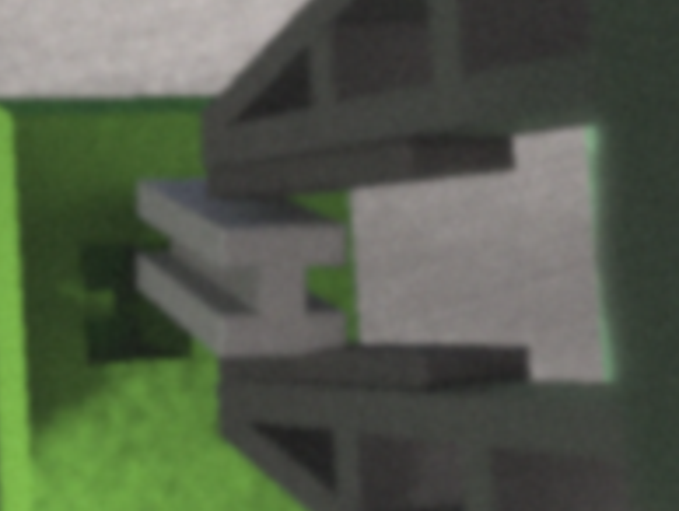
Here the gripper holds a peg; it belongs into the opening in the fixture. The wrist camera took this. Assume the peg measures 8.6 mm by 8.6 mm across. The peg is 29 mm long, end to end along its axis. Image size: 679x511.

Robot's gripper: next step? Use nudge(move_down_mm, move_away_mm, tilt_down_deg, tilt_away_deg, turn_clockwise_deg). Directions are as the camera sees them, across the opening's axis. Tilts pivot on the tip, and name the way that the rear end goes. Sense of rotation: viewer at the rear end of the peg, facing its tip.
nudge(5.3, -3.4, -9, 17, 0)
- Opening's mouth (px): (137, 301)
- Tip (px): (190, 232)
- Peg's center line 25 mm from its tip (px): (268, 281)
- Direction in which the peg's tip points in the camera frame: [-0.13, -0.07, 0.99]
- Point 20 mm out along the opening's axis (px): (266, 297)
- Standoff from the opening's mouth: 3.5 mm
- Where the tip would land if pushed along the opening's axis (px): (169, 234)
